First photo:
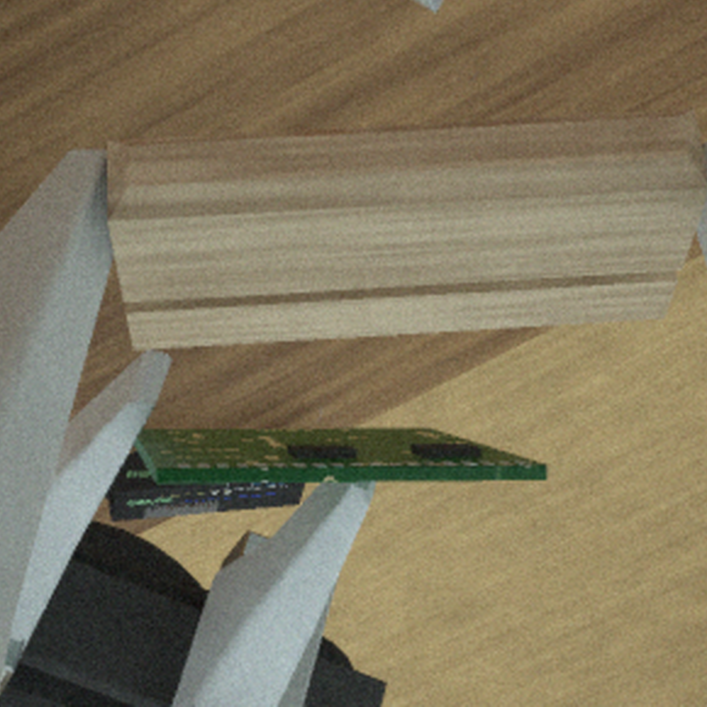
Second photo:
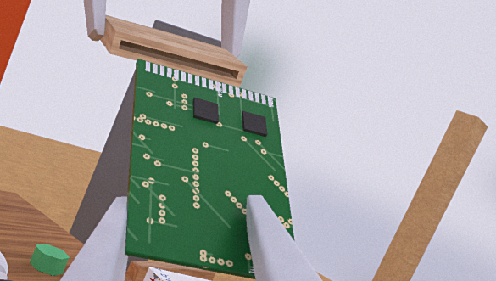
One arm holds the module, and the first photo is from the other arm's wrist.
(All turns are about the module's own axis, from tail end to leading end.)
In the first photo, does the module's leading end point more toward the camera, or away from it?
Toward
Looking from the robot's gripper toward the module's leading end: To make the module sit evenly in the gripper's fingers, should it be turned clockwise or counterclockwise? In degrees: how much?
Counterclockwise, 22°
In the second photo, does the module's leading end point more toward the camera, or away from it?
Away
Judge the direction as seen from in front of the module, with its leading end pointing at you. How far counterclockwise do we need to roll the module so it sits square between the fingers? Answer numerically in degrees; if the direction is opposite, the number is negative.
-22
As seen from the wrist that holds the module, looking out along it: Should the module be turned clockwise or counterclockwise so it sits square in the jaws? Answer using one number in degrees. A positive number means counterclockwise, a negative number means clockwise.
22
